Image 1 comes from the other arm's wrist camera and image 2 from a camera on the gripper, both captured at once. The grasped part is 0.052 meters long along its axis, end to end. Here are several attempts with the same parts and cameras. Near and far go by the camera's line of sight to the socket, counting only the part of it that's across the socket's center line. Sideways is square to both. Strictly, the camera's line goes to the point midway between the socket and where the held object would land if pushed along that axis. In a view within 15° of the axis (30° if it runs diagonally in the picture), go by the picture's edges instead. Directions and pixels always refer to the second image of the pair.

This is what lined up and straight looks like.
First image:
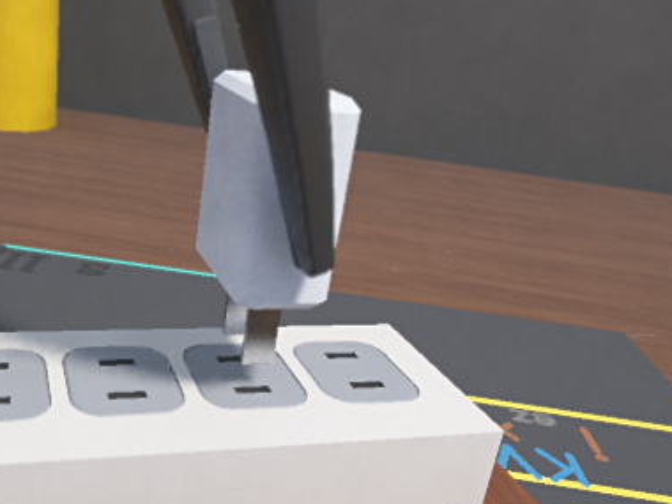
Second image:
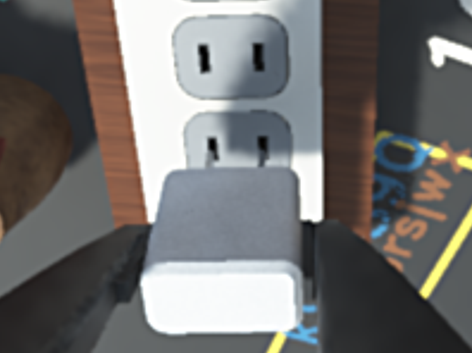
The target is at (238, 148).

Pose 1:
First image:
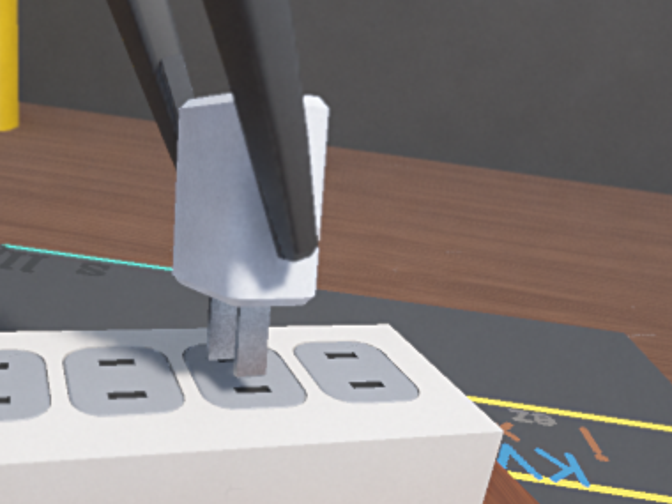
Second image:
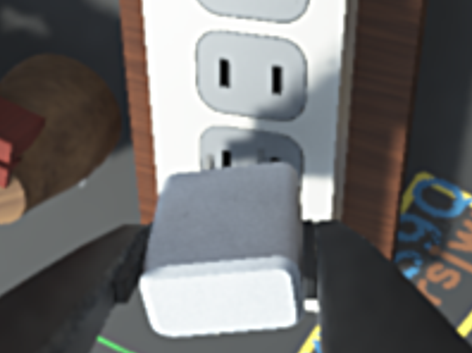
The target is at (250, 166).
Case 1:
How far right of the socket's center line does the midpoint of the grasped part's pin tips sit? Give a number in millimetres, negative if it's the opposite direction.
-3.6
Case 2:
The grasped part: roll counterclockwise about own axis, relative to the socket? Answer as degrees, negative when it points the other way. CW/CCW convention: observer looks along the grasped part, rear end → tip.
8
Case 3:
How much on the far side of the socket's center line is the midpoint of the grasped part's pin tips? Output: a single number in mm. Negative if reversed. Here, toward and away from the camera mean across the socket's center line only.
-1.6
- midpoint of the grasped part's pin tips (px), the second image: (237, 161)

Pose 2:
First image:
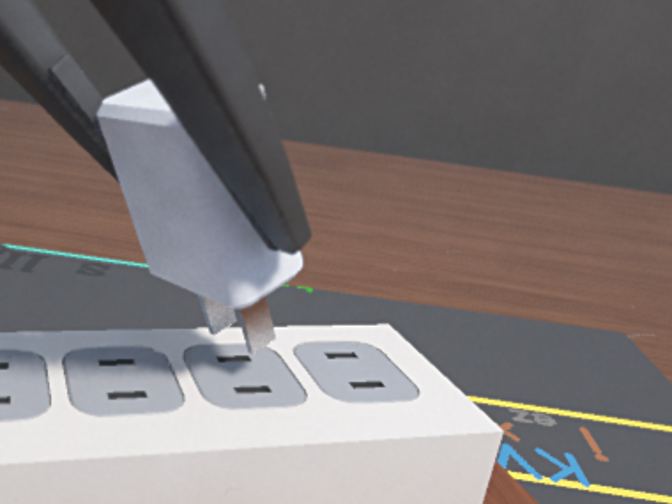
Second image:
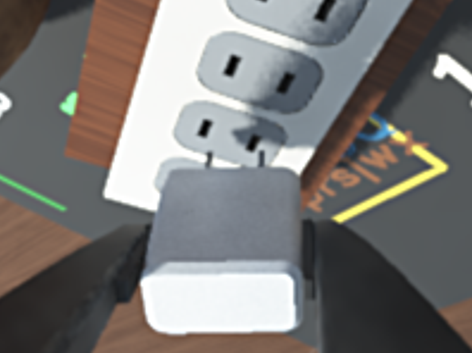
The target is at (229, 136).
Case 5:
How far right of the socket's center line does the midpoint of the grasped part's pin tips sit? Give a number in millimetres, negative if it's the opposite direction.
3.1
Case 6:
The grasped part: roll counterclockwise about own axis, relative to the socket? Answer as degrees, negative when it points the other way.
22
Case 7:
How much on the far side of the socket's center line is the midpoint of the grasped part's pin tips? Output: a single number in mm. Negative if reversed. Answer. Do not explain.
0.6
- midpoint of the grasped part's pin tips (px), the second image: (236, 161)

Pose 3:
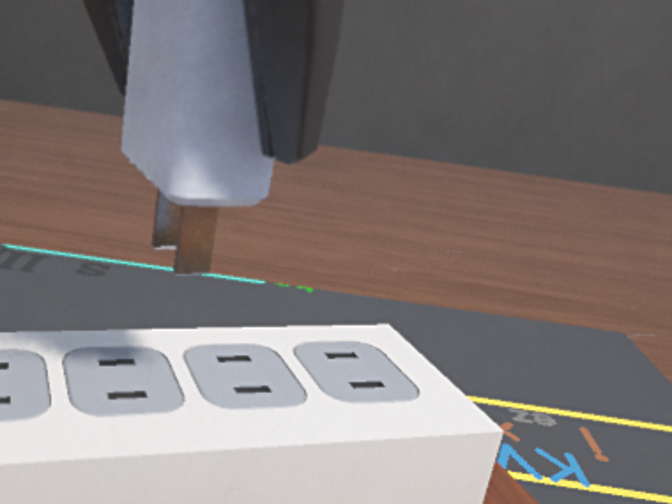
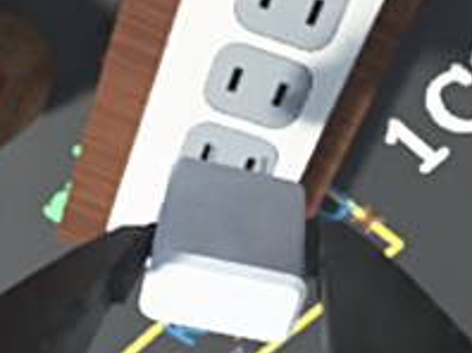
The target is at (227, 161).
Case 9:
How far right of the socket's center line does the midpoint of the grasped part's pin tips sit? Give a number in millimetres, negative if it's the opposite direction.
2.5
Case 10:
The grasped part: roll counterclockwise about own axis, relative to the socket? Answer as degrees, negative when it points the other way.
6
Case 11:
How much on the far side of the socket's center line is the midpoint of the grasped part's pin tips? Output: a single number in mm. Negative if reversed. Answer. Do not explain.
-16.2
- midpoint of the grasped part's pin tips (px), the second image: (236, 161)

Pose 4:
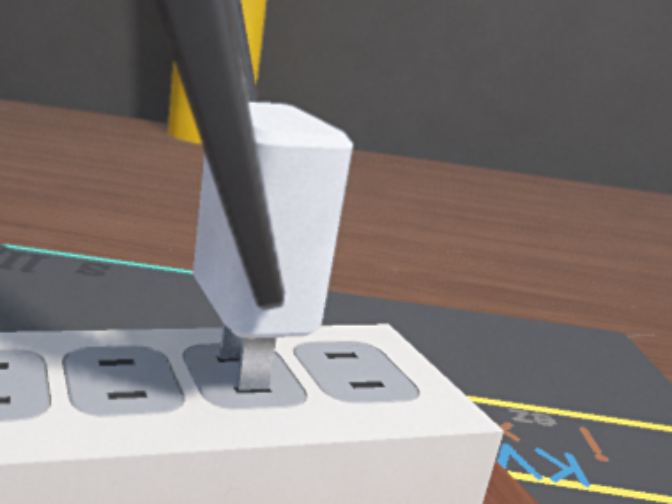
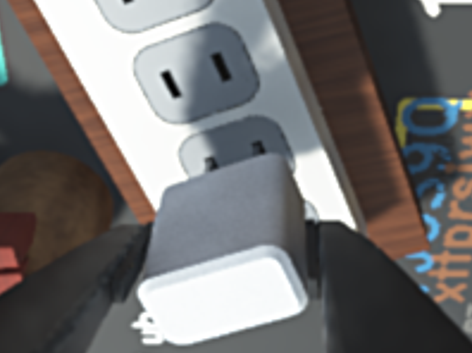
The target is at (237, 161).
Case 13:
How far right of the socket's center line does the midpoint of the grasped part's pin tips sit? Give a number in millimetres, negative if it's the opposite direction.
0.0
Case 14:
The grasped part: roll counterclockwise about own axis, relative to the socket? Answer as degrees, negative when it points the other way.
0
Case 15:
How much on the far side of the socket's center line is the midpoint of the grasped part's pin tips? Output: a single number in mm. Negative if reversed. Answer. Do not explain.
0.0
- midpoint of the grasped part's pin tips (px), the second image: (237, 161)
